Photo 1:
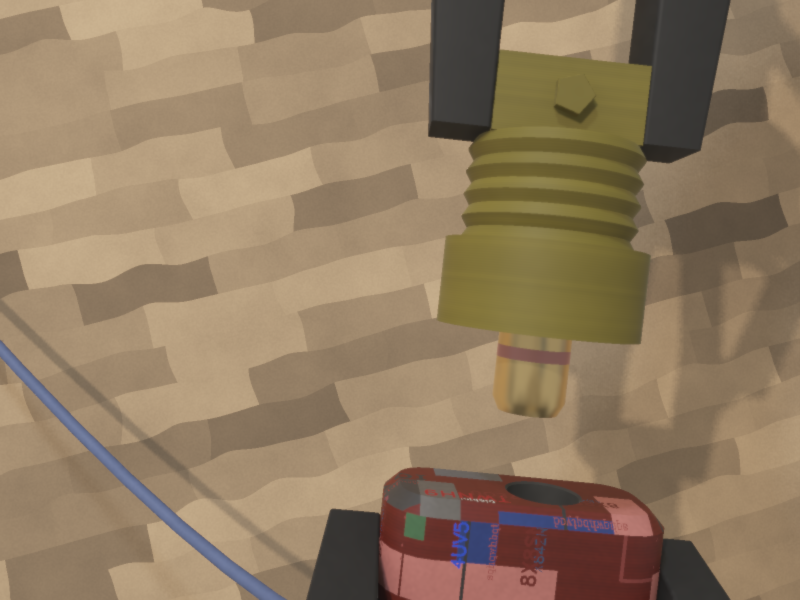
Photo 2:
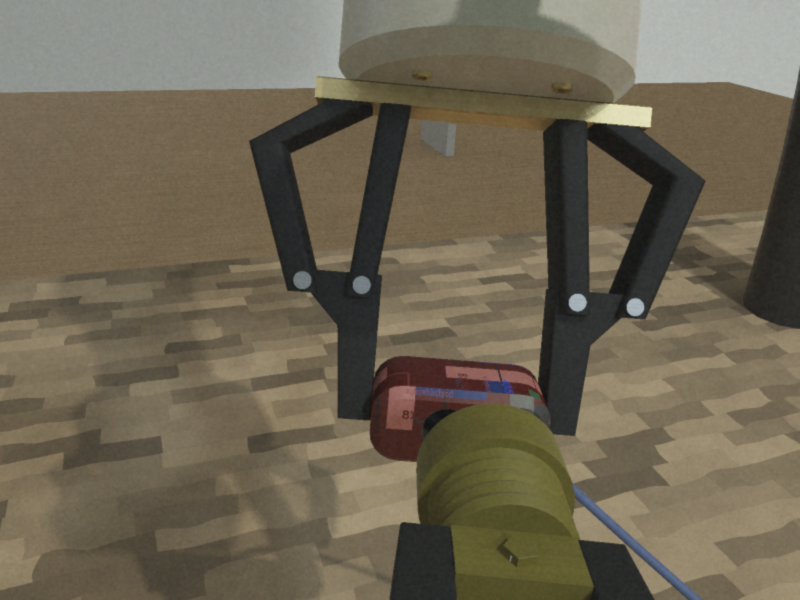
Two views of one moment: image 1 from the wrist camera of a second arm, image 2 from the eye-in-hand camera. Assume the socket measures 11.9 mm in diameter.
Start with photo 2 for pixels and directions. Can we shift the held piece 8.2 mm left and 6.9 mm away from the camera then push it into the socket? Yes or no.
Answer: Yes. It's already straight, so go ahead.
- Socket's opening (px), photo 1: (542, 492)
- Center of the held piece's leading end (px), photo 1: (526, 411)
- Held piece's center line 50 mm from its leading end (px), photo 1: (563, 83)
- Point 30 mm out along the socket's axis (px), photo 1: (563, 312)
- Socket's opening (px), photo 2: (446, 430)
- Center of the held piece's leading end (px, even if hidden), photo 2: (482, 434)
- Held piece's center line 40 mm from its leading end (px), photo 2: (506, 560)
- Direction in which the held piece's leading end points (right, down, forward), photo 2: [0.00, -0.36, 0.93]
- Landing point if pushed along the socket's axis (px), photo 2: (475, 402)
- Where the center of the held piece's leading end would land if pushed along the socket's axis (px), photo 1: (516, 506)
